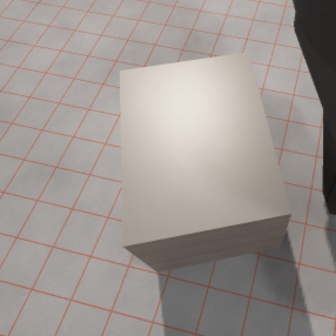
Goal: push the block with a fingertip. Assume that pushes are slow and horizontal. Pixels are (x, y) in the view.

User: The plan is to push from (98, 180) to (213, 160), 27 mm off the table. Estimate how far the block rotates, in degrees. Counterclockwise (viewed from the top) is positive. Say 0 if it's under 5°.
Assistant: 0

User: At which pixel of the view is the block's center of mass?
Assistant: (203, 162)

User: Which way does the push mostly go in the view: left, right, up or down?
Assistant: right
